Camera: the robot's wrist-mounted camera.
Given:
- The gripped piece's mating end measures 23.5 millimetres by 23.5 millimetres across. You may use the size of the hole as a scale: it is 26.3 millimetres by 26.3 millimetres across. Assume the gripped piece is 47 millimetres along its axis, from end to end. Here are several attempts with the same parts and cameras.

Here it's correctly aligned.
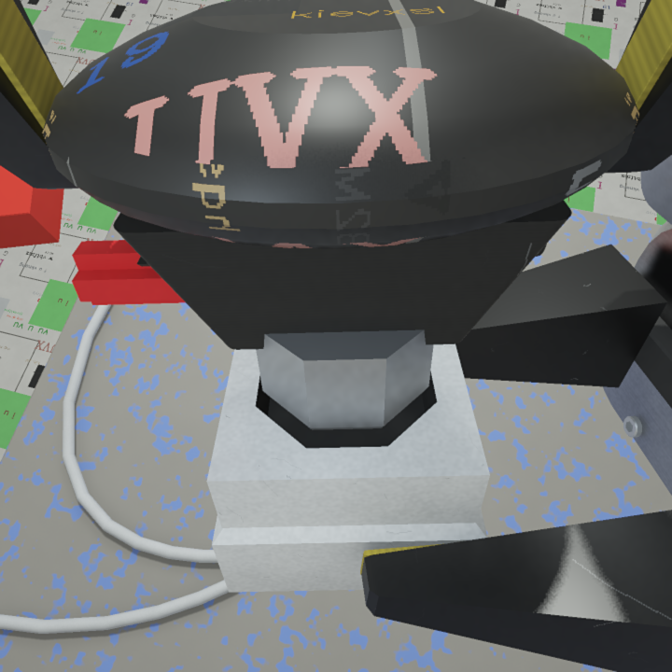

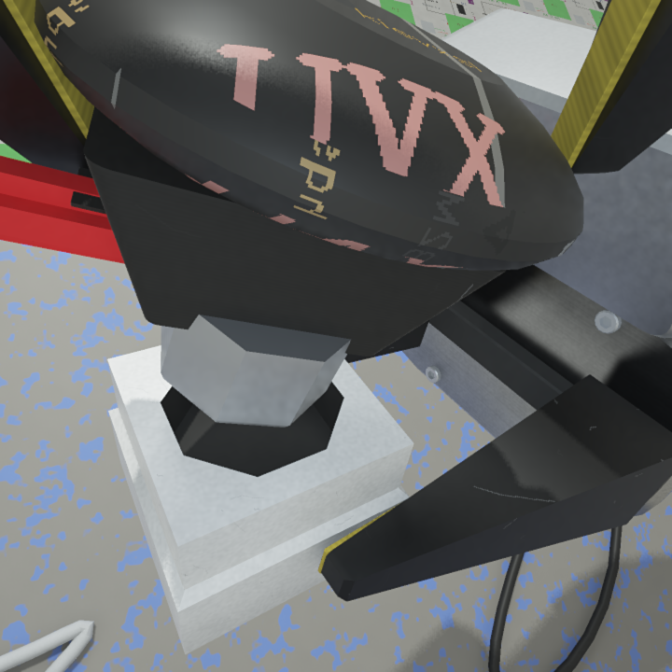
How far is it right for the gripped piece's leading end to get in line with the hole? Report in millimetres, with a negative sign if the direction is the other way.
2
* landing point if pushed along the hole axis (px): [242, 401]
